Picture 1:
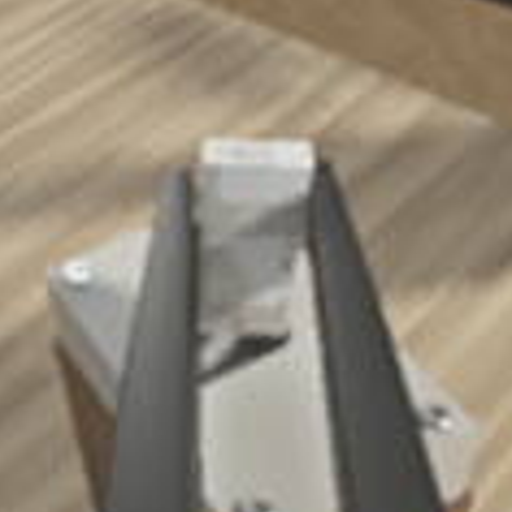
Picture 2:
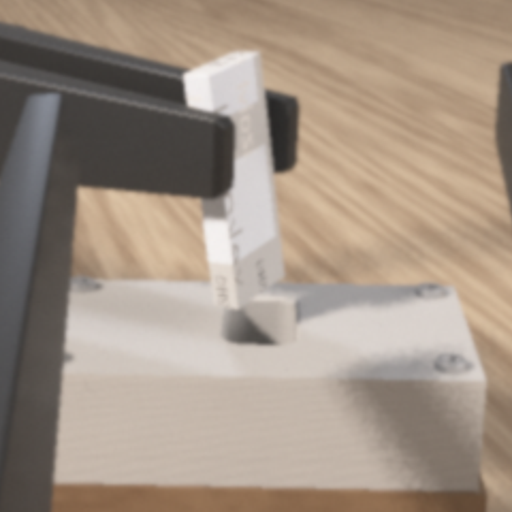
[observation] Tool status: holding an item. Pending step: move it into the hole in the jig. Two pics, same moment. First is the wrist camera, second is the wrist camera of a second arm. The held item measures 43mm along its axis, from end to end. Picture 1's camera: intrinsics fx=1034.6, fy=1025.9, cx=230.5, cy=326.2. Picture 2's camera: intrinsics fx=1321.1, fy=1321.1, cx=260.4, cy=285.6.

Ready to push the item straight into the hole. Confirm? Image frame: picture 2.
No. Tilt the item's top 7° right and 2° to the far side, pivoting on its bottom. Twist it 30° counterclockwise, as seen from its top. Then push it straight in.
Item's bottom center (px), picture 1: [239, 323]
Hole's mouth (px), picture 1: [224, 344]
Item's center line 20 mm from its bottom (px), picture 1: [246, 252]
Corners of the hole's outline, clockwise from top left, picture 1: [152, 349], [260, 299], [297, 339], [186, 392]
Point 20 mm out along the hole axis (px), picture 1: [220, 270]
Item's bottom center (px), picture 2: [250, 291]
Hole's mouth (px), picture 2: [261, 319]
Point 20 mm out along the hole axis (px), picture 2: [262, 218]
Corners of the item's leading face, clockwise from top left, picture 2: [214, 306], [261, 273], [285, 276], [238, 309]
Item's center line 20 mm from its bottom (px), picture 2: [238, 189]
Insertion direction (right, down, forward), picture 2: [-0.01, 0.94, 0.33]
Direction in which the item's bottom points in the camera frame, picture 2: [0.11, 0.92, 0.37]
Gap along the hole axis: 6.5 mm
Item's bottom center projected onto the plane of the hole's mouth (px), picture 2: [250, 323]
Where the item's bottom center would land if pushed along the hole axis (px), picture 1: [240, 346]
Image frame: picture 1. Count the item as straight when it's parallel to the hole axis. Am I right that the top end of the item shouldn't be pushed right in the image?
Yes
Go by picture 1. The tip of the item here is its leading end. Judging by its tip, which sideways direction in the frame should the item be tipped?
Right
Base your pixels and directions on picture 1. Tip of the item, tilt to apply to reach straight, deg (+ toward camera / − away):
5°
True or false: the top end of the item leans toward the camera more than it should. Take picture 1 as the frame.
True
